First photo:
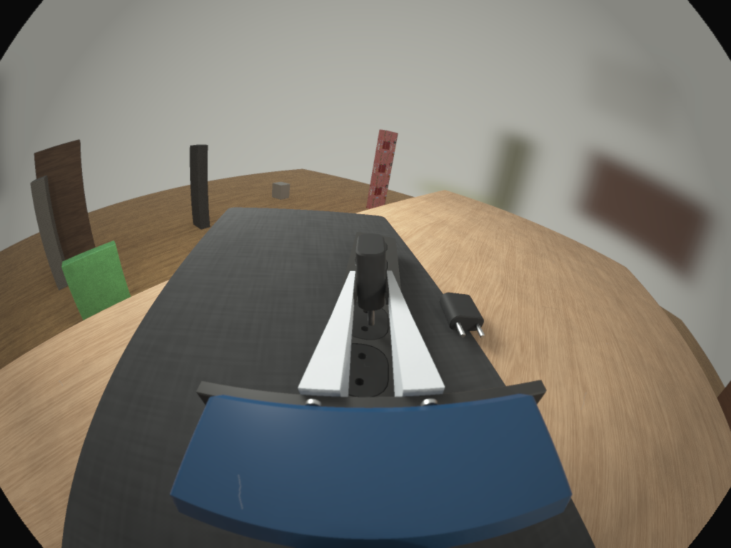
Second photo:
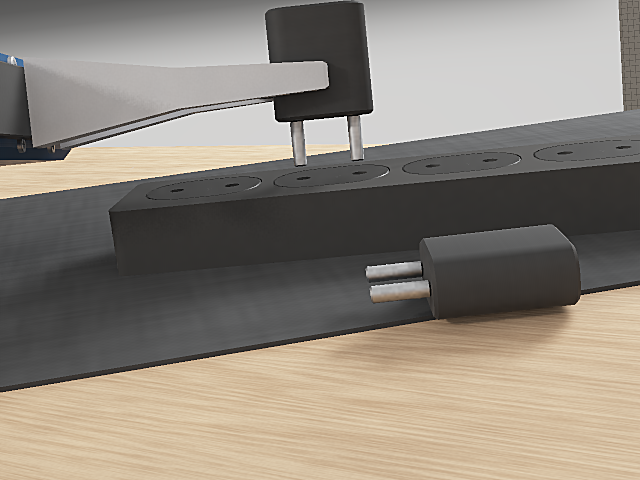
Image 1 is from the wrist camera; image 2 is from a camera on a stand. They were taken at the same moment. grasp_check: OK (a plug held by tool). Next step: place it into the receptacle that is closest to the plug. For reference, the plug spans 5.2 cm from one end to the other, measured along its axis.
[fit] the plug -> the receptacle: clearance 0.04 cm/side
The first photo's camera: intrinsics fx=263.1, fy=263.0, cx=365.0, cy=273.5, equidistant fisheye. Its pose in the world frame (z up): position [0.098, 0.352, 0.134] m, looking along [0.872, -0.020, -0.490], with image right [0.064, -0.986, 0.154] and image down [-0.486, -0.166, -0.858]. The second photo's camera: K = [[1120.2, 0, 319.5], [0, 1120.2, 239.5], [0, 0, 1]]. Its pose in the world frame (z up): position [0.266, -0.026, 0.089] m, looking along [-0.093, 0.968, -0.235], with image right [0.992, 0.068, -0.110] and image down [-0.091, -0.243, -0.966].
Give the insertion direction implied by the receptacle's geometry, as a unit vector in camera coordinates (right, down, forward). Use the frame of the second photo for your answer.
[0.11, 0.97, 0.23]
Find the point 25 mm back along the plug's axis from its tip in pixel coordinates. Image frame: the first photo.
(371, 283)
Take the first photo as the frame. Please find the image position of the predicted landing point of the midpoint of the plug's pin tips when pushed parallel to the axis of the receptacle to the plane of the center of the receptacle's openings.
(370, 320)
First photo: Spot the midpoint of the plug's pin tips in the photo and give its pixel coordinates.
(371, 315)
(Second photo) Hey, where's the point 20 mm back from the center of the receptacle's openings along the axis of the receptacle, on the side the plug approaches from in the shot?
(324, 116)
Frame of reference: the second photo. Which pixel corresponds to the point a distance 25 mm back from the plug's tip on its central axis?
(321, 88)
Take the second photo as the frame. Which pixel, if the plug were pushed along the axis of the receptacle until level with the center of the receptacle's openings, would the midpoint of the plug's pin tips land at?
(330, 177)
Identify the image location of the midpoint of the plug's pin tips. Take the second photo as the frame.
(329, 163)
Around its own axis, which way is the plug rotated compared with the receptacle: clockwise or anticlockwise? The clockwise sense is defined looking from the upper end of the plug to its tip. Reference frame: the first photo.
Anticlockwise
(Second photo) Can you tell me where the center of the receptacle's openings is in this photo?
(331, 175)
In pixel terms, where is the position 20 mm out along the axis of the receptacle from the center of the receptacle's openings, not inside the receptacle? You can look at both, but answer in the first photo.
(370, 295)
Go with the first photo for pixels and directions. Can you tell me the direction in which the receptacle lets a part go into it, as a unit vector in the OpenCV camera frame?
[-0.15, 0.86, 0.49]
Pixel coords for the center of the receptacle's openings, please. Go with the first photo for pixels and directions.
(365, 319)
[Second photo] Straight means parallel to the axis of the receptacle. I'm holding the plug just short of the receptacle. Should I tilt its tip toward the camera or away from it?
Away from the camera.
